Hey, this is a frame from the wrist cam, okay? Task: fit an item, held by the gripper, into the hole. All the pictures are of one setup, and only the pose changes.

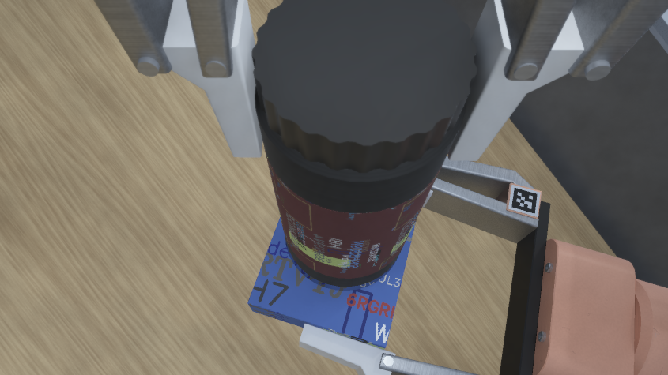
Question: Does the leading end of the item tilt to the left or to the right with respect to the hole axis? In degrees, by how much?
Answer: 0 degrees

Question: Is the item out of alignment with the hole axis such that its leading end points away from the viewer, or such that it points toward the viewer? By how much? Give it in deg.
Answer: Away, 1 degree

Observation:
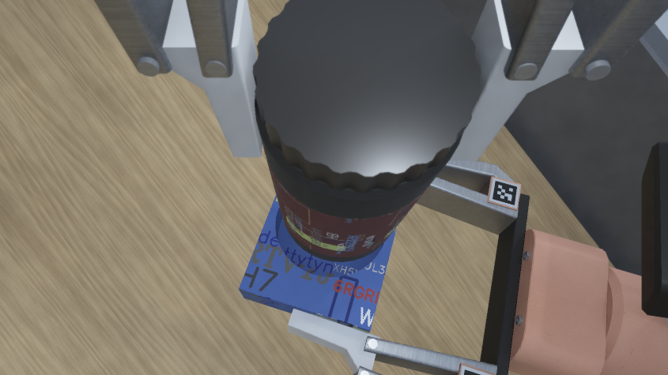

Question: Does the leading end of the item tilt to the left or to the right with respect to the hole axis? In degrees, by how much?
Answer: Left, 1 degree

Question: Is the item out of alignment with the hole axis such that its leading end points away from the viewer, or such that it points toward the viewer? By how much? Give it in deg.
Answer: Away, 10 degrees

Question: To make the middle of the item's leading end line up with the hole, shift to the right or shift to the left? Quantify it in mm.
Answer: Left, 3 mm

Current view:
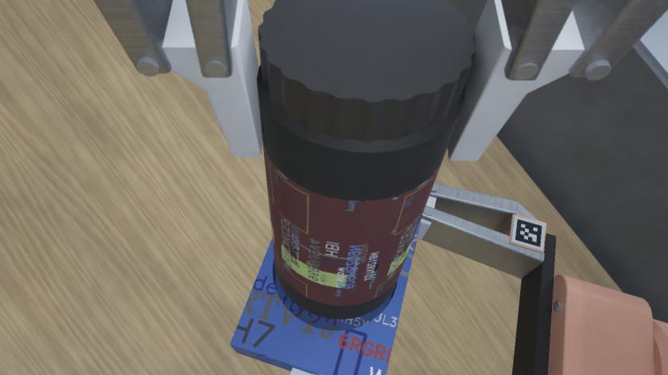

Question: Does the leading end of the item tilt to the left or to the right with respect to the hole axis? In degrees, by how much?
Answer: Left, 1 degree

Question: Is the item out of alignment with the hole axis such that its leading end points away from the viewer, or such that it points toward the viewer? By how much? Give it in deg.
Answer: Toward, 8 degrees

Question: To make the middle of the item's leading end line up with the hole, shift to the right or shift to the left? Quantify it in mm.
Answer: Left, 1 mm

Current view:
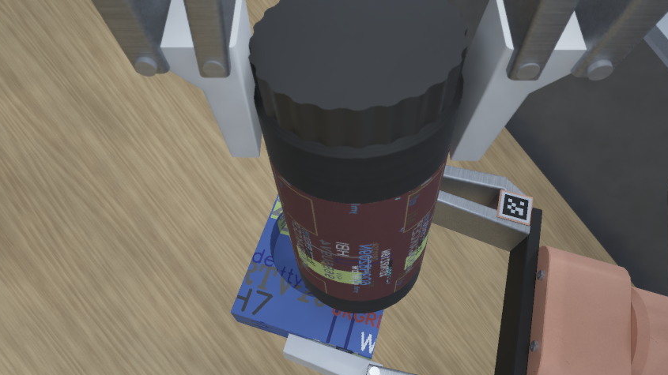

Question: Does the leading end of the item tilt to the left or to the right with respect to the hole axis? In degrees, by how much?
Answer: Right, 4 degrees

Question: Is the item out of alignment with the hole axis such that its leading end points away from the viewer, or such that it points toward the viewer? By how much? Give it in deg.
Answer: Toward, 6 degrees

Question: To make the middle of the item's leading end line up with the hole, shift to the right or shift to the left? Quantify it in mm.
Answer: Left, 14 mm
